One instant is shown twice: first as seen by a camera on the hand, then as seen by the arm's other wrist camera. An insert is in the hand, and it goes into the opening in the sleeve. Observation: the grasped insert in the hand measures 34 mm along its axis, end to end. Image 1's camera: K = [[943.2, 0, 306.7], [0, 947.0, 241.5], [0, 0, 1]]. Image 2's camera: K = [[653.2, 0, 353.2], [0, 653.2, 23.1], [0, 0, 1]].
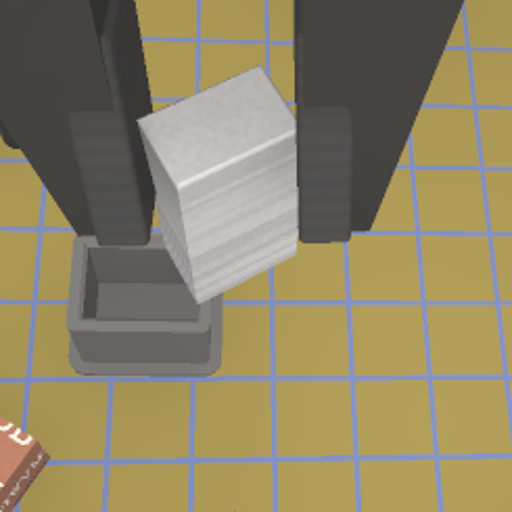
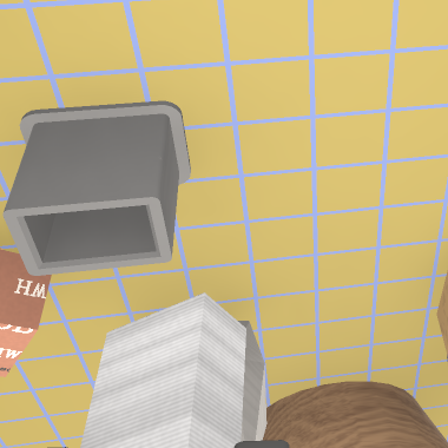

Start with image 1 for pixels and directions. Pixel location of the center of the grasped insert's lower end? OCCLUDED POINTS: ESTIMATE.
(230, 252)
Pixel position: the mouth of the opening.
(141, 281)
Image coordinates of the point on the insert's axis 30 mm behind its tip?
(222, 142)
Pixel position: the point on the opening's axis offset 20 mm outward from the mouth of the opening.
(131, 230)
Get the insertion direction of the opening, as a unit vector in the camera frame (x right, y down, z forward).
[-0.10, 0.39, 0.92]
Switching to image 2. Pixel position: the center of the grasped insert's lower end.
(178, 327)
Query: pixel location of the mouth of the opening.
(92, 237)
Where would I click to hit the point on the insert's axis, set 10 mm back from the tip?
(167, 402)
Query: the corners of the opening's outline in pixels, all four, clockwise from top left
(22, 219), (145, 207), (156, 254), (41, 266)
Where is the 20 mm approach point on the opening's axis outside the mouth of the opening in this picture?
(65, 370)
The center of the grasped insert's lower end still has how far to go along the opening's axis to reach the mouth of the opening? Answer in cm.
1.54 cm
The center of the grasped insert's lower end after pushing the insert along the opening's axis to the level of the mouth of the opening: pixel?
(184, 233)
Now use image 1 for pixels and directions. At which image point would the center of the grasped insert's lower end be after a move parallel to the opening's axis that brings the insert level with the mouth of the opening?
(228, 289)
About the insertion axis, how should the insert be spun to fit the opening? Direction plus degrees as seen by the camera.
CW 29.0°
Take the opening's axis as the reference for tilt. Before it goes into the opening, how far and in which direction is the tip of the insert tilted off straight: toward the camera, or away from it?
2.5° toward the camera
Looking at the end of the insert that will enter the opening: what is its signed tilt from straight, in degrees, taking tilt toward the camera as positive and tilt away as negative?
2.5°
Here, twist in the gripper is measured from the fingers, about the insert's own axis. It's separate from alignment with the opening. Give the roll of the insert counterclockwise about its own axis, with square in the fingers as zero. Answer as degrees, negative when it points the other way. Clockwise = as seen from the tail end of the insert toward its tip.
29.0
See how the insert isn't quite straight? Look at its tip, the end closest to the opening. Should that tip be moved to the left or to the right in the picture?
Left
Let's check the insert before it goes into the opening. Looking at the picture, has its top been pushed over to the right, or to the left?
Left
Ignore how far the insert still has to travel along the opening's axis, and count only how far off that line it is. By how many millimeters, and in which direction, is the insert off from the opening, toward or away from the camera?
2.3 mm toward the camera
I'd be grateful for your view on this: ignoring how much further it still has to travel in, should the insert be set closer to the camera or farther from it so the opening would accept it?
farther
